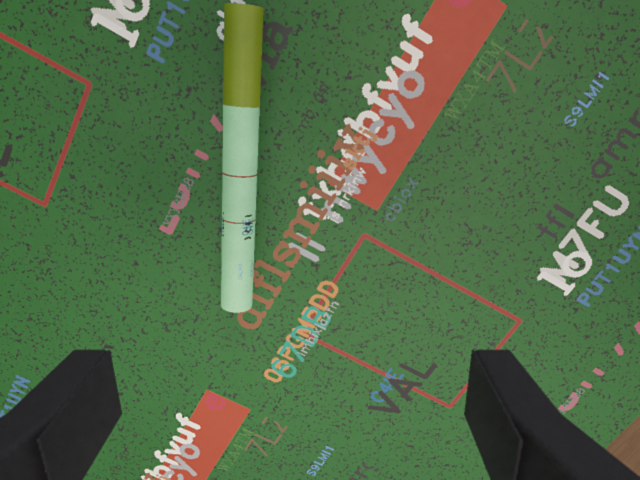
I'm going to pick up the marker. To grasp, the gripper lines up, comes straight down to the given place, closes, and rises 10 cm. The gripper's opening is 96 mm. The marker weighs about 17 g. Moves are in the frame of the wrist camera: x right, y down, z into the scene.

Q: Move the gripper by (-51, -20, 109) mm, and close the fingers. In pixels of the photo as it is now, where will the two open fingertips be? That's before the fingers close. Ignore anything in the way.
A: (110, 277) and (297, 276)

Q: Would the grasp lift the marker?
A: Yes.
